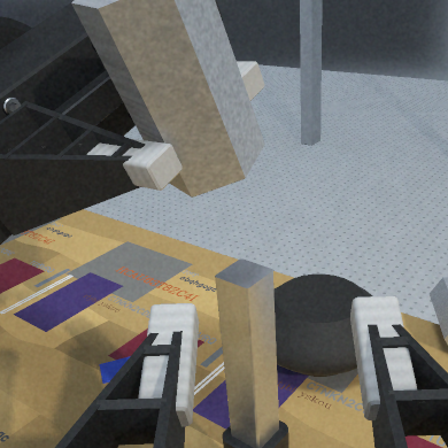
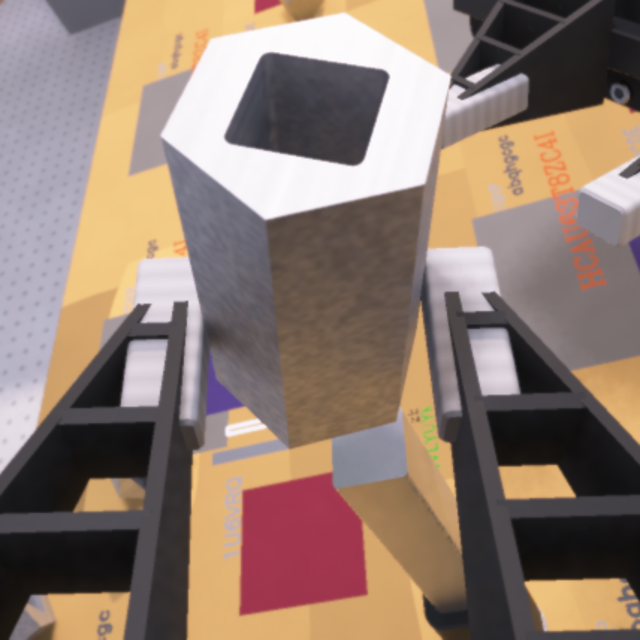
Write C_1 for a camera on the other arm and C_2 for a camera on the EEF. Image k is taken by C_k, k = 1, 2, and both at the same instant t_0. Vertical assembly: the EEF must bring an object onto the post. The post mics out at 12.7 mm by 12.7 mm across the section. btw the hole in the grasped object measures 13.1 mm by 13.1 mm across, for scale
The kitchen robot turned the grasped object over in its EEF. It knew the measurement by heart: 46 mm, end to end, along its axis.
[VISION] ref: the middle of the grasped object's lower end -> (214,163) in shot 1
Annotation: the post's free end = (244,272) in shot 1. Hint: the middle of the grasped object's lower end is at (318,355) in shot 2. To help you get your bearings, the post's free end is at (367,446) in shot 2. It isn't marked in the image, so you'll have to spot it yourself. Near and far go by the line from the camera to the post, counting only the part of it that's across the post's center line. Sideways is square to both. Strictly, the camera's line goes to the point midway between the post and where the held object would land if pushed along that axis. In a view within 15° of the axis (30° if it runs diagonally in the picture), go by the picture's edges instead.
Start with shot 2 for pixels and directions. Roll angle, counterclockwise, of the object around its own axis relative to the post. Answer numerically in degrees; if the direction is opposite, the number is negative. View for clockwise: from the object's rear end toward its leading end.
-16.6
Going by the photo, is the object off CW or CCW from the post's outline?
It's off 16.6° CW.
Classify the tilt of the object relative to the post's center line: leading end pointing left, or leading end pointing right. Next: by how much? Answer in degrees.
left, 15.5 deg
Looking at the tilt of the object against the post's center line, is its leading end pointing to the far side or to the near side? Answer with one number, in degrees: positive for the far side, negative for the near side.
13.1
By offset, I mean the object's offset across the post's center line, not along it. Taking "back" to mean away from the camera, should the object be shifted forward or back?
back
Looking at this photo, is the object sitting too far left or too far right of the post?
It's sitting too far right.
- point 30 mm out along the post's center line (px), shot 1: (237,175)
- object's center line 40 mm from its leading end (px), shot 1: (147,8)
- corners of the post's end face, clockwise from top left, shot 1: (213,276), (240,258), (274,269), (247,289)
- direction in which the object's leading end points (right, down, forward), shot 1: [0.30, 0.68, 0.67]
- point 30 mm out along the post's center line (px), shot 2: (300,352)
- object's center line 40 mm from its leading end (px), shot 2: (310,151)
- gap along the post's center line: 34.0 mm
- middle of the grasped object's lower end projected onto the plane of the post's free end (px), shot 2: (393,463)
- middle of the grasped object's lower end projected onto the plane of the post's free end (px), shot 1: (225,275)
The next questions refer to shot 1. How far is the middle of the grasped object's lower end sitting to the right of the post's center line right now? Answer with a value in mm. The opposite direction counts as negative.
-5.6
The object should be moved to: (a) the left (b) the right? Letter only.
b
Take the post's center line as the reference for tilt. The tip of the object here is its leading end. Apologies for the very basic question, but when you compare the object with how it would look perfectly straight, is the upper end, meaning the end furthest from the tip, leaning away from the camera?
No
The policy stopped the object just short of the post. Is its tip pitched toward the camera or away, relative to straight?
Its tip is pitched away from the camera.
